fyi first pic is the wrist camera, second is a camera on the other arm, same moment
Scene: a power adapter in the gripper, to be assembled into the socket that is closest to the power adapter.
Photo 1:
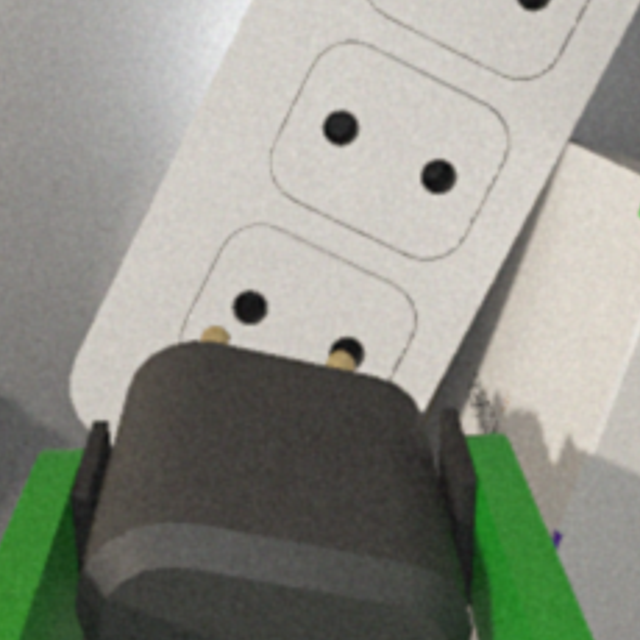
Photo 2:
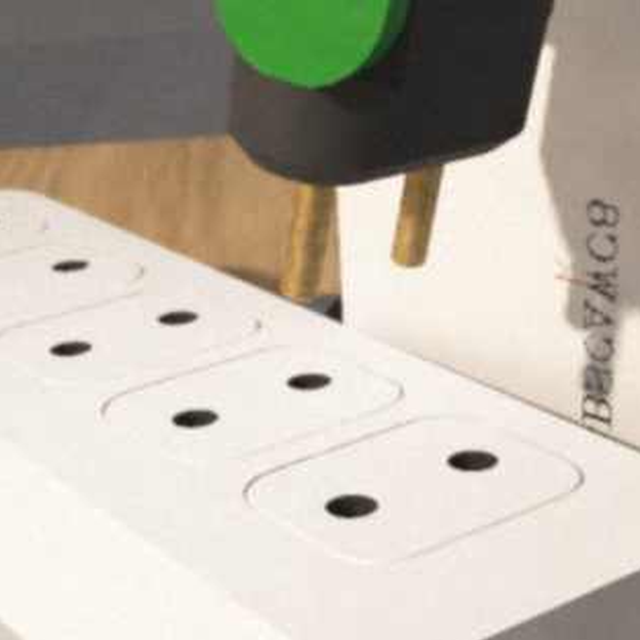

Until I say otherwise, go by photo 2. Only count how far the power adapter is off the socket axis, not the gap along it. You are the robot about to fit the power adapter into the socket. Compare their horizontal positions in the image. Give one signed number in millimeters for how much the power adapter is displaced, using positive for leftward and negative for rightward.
+6.1 mm
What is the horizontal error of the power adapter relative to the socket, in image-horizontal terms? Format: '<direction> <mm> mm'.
left 6.1 mm
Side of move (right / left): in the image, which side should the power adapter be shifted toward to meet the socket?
Right
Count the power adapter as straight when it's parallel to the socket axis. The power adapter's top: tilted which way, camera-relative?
Toward the camera.
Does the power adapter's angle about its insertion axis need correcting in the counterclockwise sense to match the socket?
No.
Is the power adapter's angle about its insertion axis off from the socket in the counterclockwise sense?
Yes.
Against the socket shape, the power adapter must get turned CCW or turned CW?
CW
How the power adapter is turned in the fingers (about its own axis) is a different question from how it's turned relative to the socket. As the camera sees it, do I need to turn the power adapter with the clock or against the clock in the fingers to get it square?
against
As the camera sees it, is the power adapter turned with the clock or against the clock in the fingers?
with
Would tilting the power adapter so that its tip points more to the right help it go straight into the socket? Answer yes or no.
yes
